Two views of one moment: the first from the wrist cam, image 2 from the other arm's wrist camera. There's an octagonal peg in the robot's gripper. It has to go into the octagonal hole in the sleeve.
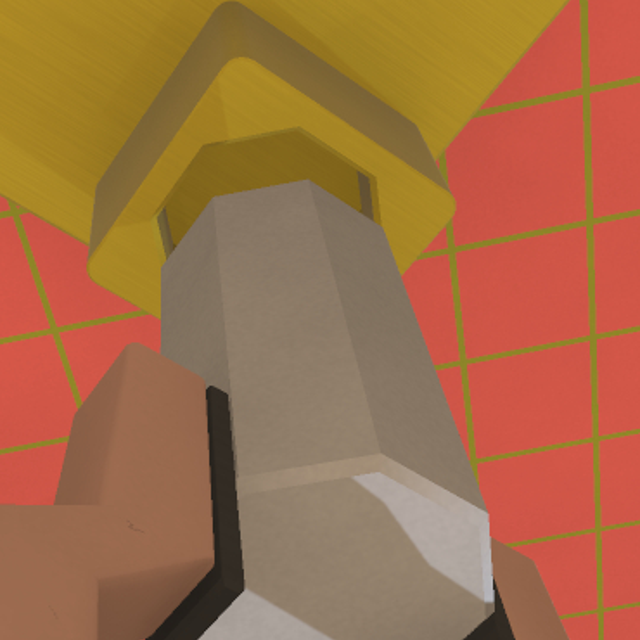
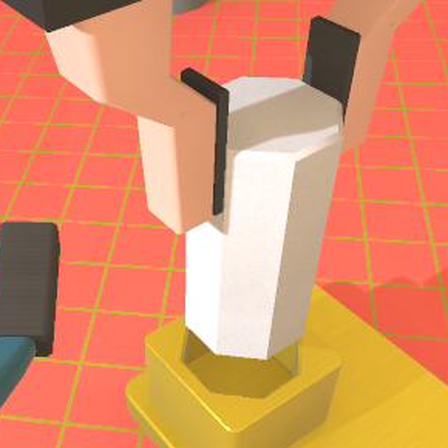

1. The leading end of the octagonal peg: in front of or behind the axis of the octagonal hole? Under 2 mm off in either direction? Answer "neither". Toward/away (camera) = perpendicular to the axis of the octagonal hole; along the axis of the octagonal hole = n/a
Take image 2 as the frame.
neither
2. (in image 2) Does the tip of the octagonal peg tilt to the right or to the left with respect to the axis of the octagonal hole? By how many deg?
0°
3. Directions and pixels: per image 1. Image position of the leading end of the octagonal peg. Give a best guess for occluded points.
(277, 284)
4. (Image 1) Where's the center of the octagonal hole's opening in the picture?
(269, 240)
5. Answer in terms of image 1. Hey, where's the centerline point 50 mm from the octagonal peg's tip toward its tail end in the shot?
(314, 498)
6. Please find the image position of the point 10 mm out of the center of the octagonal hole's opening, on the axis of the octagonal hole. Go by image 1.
(274, 269)
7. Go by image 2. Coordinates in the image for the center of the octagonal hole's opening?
(241, 348)
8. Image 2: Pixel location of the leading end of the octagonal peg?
(244, 315)
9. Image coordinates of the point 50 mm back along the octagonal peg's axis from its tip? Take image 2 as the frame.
(259, 172)
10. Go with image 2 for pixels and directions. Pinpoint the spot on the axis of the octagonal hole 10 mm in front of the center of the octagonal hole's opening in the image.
(243, 326)
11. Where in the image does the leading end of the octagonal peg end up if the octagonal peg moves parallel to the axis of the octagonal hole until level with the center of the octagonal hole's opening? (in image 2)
(241, 348)
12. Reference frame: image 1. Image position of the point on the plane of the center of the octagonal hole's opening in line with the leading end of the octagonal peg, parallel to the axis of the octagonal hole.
(269, 240)
